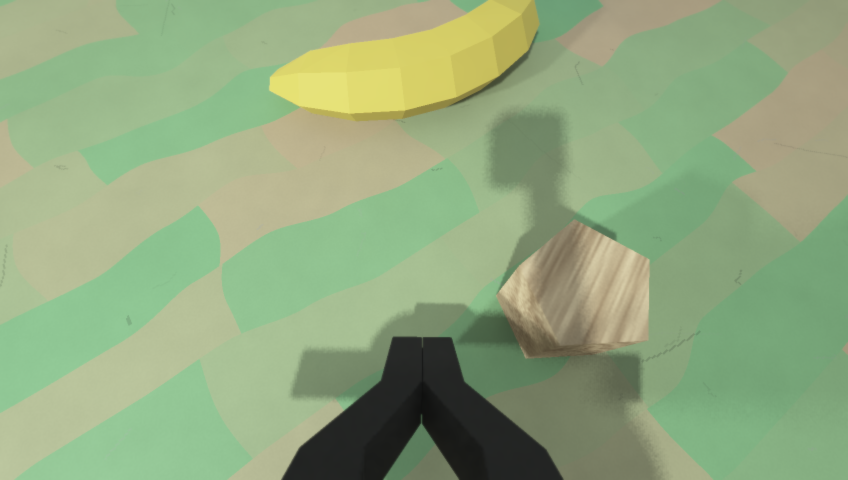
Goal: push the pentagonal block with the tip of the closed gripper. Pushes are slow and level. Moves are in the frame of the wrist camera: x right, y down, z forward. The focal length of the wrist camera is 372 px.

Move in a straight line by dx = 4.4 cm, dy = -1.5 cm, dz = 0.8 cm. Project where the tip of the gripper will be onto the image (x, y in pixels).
[546, 306]

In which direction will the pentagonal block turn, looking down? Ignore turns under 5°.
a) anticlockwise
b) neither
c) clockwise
b

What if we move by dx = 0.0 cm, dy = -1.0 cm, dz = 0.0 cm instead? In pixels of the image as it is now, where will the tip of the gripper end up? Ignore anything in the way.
[421, 326]

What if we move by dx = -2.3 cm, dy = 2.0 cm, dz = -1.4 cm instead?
[340, 440]

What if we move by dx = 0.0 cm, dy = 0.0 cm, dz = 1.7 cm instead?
[421, 343]

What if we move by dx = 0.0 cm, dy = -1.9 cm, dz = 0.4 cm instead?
[421, 296]

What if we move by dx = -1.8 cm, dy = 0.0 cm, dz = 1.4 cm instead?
[371, 345]

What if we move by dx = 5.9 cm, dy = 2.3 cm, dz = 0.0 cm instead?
[602, 427]
